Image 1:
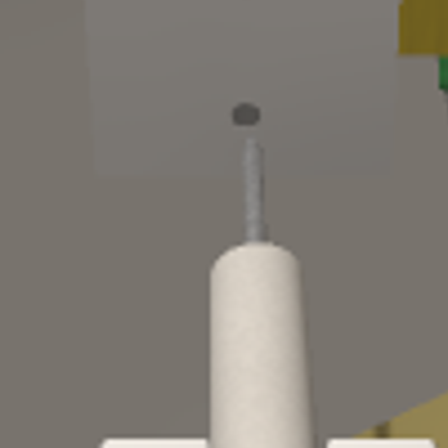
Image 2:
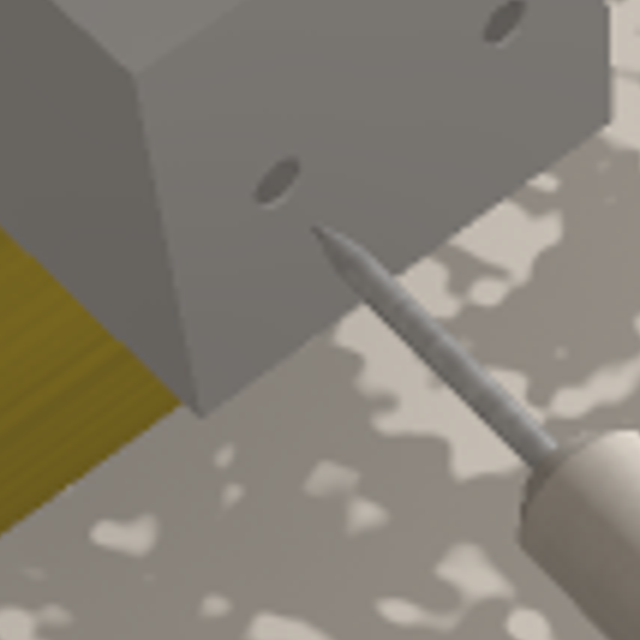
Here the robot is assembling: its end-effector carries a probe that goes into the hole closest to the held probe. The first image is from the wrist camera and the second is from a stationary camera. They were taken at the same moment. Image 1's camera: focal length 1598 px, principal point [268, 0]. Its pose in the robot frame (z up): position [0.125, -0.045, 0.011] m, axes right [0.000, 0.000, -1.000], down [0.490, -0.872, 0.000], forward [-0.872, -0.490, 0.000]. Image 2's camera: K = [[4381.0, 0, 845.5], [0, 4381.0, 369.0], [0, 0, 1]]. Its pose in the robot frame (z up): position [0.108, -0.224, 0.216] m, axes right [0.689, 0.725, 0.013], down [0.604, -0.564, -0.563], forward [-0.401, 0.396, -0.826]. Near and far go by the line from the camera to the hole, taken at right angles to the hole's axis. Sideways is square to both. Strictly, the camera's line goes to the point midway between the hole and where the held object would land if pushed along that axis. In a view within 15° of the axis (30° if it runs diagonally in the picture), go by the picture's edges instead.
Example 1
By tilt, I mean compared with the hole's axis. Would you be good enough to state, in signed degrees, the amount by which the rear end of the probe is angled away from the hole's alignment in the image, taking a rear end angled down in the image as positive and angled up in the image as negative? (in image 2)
+2°

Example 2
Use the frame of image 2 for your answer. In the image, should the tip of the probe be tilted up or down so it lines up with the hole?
down

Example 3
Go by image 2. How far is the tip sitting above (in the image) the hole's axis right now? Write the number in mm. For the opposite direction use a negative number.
-0.4

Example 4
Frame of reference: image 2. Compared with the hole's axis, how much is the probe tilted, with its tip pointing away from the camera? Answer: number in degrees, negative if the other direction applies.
-1

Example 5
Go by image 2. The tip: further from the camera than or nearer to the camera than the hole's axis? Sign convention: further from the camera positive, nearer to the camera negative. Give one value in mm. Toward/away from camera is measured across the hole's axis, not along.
+0.5
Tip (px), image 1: [251, 134]
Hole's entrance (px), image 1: [245, 117]
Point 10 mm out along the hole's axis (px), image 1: [244, 170]
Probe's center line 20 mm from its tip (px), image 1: [256, 254]
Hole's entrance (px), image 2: [279, 183]
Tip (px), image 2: [313, 224]
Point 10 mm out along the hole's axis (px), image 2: [391, 287]
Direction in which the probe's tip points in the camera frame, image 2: [-0.67, -0.64, 0.38]
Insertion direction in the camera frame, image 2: [-0.69, -0.60, 0.40]
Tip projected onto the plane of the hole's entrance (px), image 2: [278, 191]
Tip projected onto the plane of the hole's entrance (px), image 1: [251, 118]
